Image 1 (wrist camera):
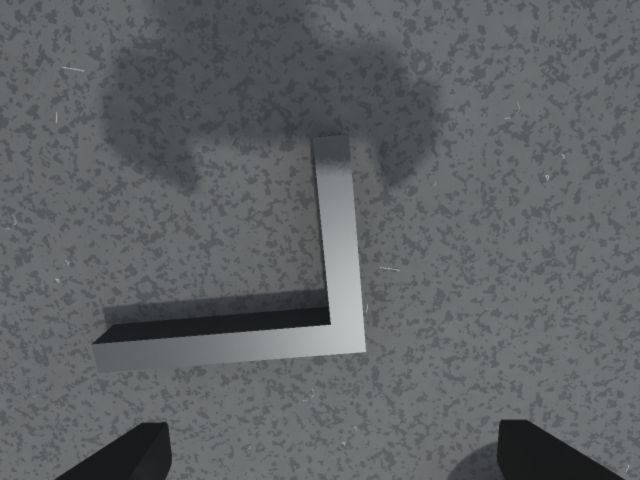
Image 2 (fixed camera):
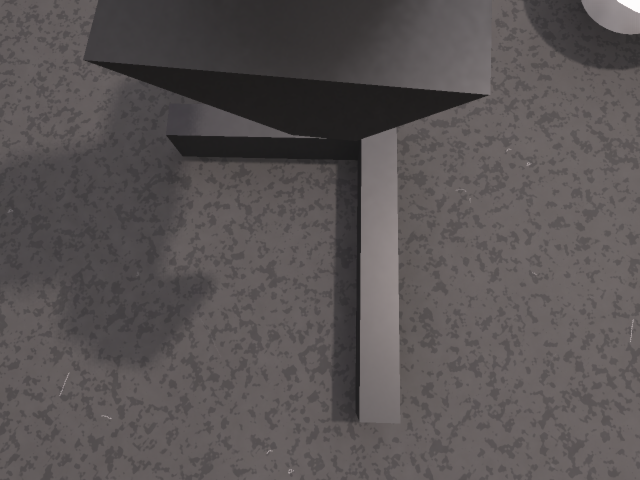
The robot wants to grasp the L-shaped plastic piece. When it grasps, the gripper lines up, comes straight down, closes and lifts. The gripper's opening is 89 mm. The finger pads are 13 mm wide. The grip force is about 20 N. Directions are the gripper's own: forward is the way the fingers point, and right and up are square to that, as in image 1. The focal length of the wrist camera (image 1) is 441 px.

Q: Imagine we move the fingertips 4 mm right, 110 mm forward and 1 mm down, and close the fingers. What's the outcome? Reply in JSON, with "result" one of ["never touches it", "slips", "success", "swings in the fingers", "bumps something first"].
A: {"result": "success"}

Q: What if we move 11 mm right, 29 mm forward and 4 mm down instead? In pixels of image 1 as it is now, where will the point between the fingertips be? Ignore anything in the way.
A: [364, 391]

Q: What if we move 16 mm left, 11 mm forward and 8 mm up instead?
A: [278, 392]

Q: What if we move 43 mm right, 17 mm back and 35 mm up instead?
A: [533, 349]

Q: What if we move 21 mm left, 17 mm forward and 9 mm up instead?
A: [263, 378]

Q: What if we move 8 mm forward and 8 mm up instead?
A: [332, 398]

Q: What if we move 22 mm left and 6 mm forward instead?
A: [254, 427]
